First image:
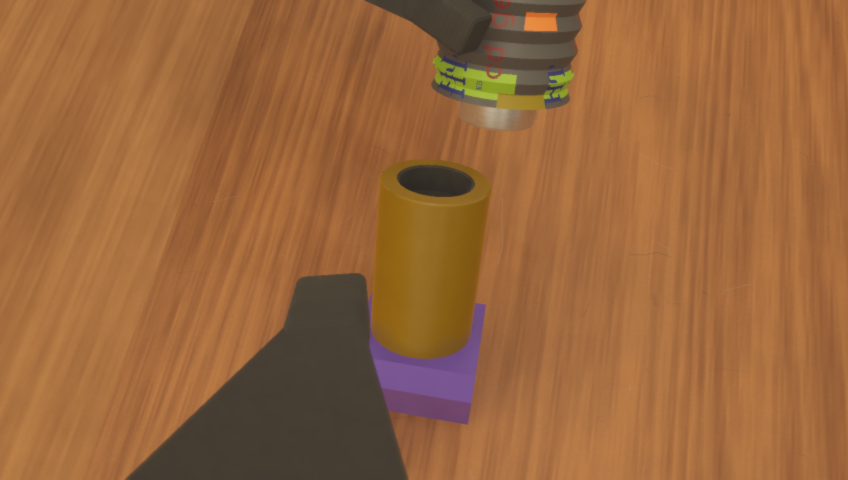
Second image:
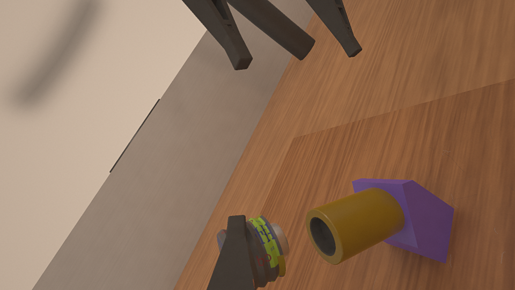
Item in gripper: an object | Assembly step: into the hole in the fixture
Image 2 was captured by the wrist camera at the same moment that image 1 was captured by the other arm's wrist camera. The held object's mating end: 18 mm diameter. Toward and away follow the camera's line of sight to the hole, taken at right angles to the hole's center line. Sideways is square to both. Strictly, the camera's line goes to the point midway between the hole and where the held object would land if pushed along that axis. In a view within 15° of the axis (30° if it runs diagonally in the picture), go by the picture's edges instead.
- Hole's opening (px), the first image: [435, 180]
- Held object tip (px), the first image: [496, 119]
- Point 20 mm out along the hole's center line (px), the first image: [444, 101]
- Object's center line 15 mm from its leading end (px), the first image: [504, 54]
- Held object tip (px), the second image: [280, 238]
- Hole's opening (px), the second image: [321, 236]
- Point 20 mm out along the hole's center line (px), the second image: [288, 250]
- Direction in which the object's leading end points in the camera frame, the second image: [0.89, -0.22, 0.39]
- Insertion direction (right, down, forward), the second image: [0.91, -0.18, 0.37]
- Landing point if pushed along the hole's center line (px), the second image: [307, 228]
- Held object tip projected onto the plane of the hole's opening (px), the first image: [486, 189]

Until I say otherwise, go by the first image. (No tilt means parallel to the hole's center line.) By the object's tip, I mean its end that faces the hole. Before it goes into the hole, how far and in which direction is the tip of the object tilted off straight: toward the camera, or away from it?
3° toward the camera

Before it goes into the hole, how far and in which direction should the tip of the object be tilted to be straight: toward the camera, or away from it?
3° away from the camera

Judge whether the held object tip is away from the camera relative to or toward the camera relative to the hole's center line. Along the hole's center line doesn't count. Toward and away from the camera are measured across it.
Toward

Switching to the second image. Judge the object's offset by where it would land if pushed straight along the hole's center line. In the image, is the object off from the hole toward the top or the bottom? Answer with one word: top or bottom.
top
